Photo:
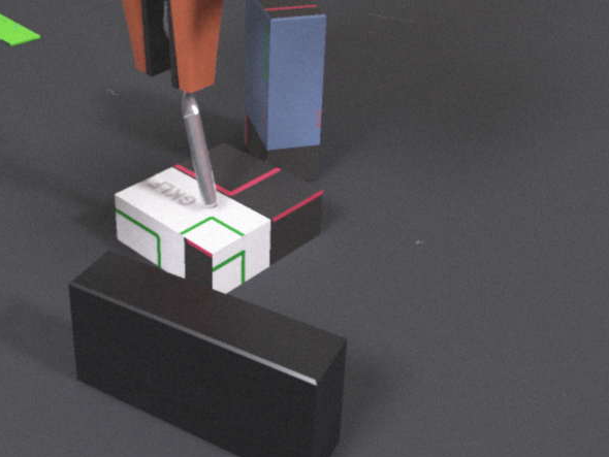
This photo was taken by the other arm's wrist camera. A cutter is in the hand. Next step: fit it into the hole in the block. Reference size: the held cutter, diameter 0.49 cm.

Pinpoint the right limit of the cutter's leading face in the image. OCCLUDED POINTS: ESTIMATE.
(217, 202)
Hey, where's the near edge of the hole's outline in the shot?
(208, 209)
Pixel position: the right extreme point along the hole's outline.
(217, 204)
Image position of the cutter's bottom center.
(210, 204)
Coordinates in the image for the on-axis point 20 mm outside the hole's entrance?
(208, 145)
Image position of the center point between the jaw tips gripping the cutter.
(174, 77)
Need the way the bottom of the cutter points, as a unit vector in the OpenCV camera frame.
[0.21, 0.97, 0.13]
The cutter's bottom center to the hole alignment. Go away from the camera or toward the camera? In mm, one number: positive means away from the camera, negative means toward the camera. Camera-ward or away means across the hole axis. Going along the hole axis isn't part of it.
4.4
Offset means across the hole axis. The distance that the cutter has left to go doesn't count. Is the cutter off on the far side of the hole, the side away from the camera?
No
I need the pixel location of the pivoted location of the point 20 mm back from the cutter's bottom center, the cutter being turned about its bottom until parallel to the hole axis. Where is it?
(209, 143)
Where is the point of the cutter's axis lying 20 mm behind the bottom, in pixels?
(196, 137)
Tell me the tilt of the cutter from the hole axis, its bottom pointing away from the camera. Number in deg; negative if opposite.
-17.0
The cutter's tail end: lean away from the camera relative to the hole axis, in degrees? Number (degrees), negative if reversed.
17.0
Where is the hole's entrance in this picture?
(208, 204)
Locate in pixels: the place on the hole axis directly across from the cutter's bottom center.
(208, 196)
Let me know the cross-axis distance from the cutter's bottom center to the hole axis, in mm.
4.4
